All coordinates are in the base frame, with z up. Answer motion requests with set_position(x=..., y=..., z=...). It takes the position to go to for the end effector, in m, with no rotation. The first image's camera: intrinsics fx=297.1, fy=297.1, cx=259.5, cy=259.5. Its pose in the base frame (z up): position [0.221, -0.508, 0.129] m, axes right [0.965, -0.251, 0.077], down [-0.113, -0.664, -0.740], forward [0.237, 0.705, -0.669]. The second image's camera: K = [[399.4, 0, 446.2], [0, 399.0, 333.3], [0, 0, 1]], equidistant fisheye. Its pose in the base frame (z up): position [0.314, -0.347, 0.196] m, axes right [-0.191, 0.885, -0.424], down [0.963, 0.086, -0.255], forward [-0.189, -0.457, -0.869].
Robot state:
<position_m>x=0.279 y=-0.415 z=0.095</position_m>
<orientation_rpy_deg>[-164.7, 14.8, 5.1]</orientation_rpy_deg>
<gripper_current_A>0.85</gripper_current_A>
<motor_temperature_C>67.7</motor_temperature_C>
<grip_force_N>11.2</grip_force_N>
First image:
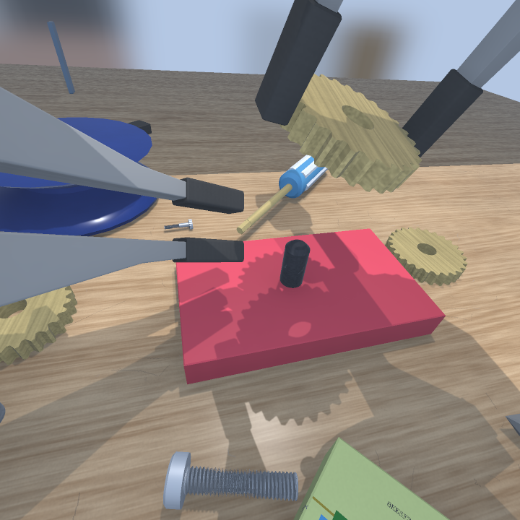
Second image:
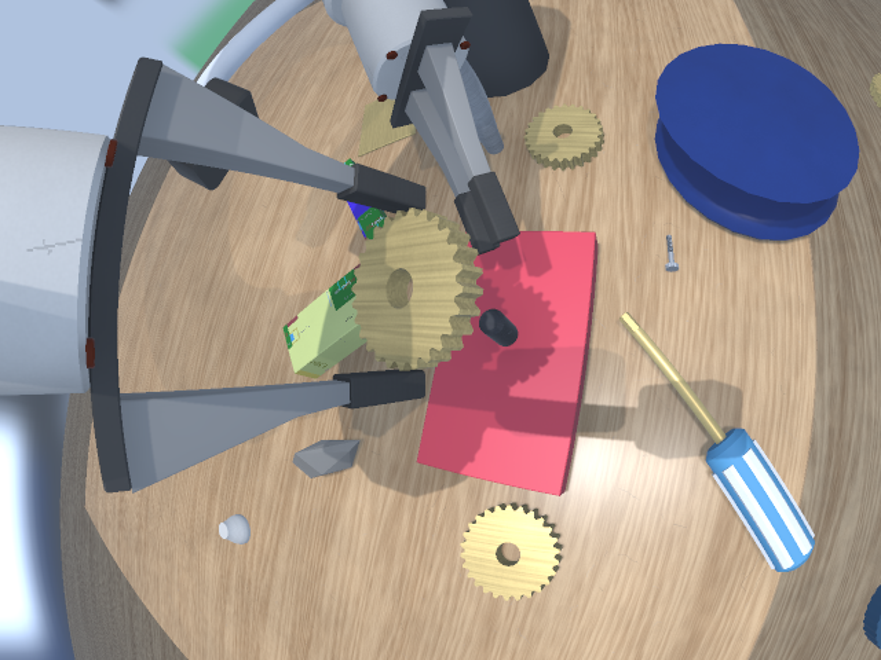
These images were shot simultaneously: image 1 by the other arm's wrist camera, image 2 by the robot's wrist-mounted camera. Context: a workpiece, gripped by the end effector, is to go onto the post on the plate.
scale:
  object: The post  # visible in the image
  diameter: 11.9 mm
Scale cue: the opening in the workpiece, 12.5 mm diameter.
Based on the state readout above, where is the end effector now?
x=0.279 y=-0.415 z=0.095
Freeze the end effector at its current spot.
set_position(x=0.279, y=-0.415, z=0.095)
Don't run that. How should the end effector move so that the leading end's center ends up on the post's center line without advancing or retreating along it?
set_position(x=0.274, y=-0.410, z=0.095)
